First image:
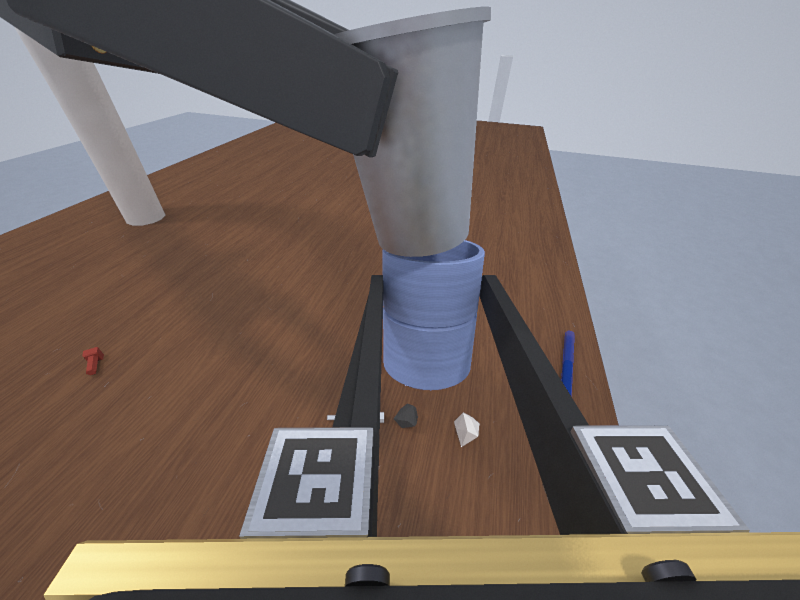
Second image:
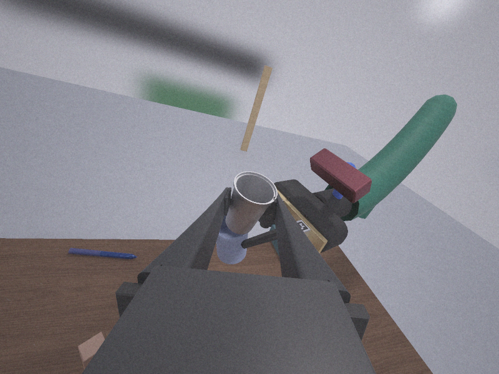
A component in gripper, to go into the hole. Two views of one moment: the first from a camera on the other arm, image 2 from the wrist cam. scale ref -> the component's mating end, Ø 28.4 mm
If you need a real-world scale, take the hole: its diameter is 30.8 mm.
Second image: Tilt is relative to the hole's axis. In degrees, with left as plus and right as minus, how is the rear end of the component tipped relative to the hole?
-15°
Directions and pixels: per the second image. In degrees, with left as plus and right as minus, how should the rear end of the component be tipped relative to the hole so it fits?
+15°
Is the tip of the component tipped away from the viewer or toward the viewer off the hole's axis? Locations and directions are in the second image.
Away
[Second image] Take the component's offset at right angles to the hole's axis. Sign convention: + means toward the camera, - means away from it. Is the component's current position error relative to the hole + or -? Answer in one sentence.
The error is +.
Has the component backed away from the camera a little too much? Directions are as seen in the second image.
No
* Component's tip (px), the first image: (422, 233)
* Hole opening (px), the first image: (433, 247)
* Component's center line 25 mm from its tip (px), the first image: (413, 149)
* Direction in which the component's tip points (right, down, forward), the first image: [0.15, 0.79, 0.60]
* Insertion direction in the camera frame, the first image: [-0.01, 0.91, 0.42]
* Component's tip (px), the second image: (239, 222)
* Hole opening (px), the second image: (231, 225)
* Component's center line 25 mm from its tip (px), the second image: (246, 206)
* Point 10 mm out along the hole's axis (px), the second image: (232, 218)
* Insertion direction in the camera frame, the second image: [-0.06, 0.76, 0.65]
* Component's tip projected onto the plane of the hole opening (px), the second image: (239, 226)
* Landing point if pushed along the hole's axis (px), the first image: (422, 252)
